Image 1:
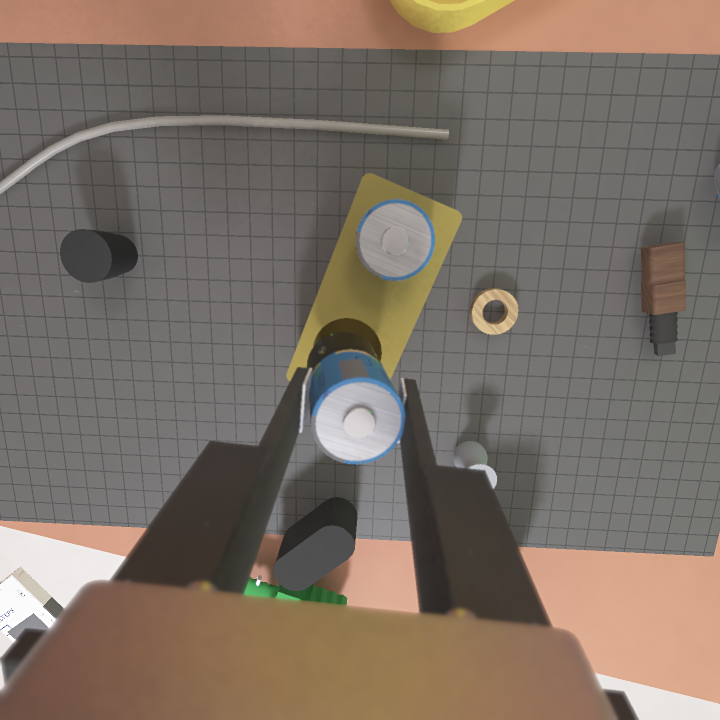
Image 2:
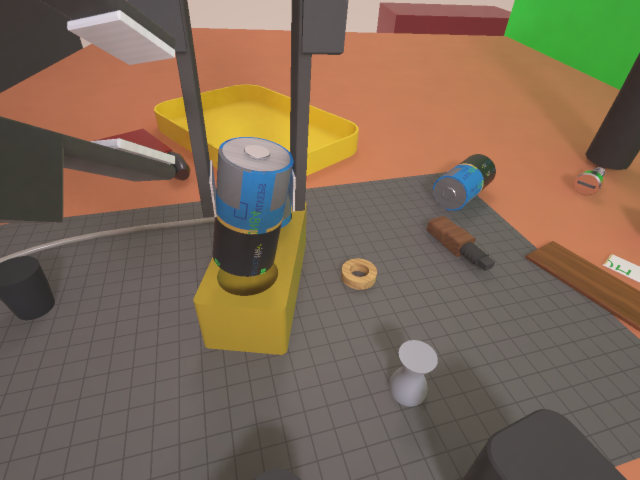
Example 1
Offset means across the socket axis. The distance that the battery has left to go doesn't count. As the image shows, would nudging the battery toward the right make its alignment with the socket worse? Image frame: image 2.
No
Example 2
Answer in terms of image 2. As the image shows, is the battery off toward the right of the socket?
No
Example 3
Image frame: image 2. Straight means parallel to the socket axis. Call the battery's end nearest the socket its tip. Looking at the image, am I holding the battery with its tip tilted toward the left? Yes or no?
Yes
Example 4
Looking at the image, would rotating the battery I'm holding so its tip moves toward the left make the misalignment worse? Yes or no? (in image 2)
Yes
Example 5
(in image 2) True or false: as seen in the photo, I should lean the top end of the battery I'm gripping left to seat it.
True
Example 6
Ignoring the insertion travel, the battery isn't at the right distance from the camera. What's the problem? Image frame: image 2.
It's too close to the camera.
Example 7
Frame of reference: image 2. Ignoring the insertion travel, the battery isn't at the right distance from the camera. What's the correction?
Move it farther from the camera.
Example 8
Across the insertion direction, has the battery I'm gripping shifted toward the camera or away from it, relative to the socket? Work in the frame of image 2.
It has shifted toward the camera.
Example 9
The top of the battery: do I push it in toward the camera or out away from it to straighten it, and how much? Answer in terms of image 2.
Out away from the camera, 3 degrees
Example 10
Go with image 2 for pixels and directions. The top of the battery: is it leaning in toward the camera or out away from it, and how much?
In toward the camera, 3 degrees
